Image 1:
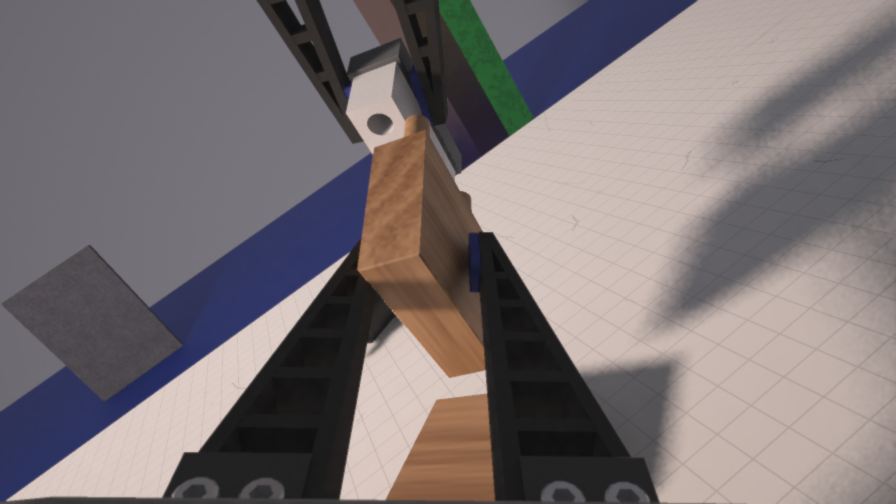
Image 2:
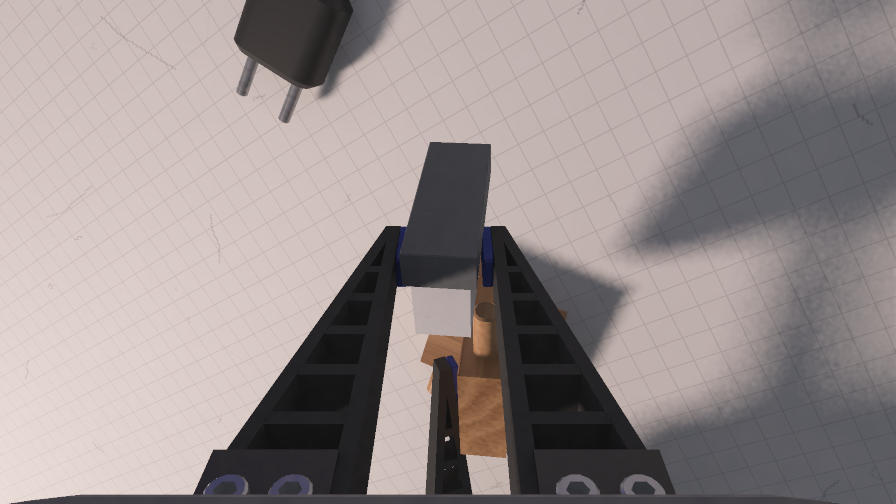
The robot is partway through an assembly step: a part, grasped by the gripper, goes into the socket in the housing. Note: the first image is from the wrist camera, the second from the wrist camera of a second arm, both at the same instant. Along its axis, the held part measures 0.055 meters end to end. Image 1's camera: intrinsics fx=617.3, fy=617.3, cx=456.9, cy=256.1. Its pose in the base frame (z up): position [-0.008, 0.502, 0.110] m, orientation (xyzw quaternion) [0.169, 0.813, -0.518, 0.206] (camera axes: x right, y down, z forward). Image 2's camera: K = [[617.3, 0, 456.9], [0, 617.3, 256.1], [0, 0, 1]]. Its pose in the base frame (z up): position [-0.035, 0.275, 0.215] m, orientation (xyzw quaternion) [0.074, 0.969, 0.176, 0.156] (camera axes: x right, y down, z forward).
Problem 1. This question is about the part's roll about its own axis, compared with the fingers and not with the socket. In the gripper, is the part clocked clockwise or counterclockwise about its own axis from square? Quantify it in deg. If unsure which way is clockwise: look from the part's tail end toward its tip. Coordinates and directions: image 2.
24.5° counterclockwise

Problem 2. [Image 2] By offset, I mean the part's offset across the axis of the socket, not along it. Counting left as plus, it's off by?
-10 mm

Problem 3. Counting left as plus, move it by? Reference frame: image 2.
10 mm

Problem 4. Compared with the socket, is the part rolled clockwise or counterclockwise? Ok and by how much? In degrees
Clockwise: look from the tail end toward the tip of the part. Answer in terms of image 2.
0.3° counterclockwise

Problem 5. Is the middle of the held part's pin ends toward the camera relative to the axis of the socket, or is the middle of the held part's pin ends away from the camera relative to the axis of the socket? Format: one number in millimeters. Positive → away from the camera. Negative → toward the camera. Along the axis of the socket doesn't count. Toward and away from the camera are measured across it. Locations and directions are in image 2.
2

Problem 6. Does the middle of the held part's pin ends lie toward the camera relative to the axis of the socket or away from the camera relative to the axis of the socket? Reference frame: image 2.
away

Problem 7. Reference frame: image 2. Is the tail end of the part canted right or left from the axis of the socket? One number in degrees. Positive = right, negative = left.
0.3

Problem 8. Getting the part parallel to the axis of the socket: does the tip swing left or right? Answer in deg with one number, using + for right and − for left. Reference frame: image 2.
0.3
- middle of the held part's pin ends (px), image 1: [440, 163]
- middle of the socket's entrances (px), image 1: [404, 164]
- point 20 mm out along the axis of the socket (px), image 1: [399, 213]
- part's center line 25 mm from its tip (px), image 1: [438, 227]
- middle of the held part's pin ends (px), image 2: [490, 270]
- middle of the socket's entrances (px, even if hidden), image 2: [453, 274]
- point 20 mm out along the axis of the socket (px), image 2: [455, 326]
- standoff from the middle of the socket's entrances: 0 mm
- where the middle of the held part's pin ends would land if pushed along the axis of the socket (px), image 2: [490, 268]
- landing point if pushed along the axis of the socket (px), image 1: [440, 162]

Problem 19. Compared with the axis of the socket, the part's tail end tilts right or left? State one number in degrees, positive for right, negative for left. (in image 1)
0.6
